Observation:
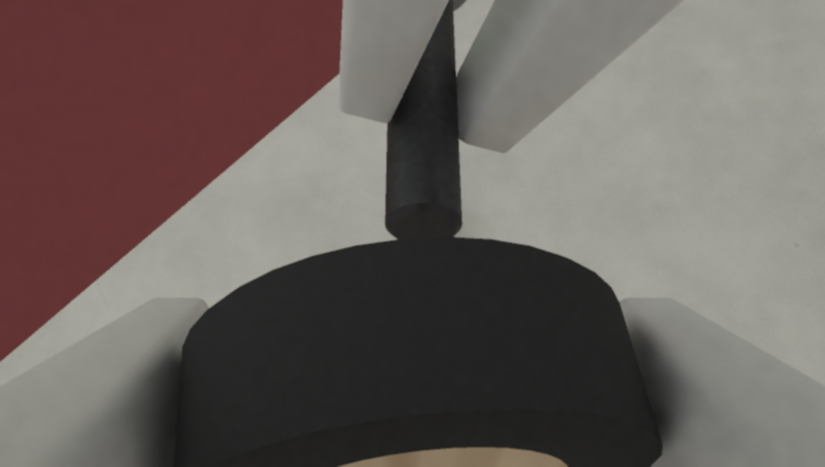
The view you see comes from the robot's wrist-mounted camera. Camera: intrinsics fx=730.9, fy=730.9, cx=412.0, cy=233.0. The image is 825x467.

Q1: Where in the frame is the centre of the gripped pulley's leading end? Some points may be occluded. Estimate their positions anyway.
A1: [404, 350]

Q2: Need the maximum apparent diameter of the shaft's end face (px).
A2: 65 px

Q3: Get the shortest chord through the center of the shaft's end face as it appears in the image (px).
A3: 34 px

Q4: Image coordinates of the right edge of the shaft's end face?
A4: [456, 229]

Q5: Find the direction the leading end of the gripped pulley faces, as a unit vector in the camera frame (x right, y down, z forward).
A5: [-0.11, -0.83, 0.55]

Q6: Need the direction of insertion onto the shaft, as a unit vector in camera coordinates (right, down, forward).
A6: [0.00, -0.85, 0.52]

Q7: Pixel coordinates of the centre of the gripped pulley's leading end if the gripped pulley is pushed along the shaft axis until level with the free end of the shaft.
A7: [405, 230]

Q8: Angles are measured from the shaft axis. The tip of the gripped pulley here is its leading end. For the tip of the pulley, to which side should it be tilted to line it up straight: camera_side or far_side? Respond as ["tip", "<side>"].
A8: ["tip", "camera_side"]

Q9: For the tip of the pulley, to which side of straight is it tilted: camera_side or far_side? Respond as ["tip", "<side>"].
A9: ["tip", "far_side"]

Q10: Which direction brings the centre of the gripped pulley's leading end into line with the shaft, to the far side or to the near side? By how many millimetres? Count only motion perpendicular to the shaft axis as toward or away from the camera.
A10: near side, 0.1 mm

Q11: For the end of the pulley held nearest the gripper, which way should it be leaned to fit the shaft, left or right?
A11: left

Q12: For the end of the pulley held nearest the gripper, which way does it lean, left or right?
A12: right
